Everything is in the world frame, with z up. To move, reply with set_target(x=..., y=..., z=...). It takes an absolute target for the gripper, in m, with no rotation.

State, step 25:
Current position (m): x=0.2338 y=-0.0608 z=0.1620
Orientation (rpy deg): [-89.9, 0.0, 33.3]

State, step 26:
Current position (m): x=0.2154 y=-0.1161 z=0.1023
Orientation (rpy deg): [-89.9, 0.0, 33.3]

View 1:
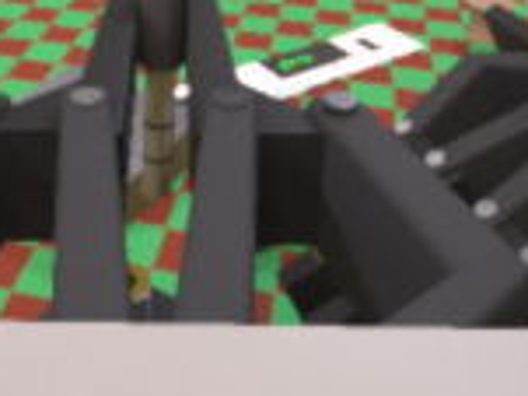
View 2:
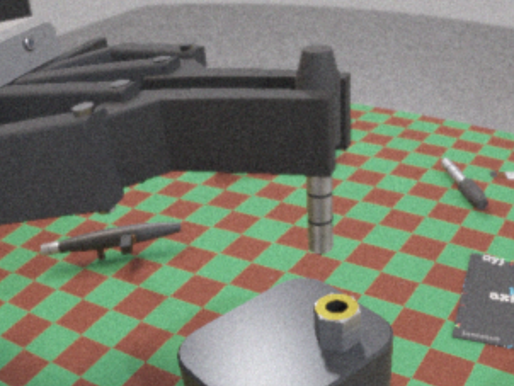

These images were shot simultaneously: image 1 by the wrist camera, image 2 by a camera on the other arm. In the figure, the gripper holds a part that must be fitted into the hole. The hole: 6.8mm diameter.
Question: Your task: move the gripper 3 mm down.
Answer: set_target(x=0.2154, y=-0.1161, z=0.0993)
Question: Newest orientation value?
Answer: [-89.9, 0.0, 33.3]
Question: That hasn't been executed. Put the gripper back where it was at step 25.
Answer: set_target(x=0.2338, y=-0.0608, z=0.1620)
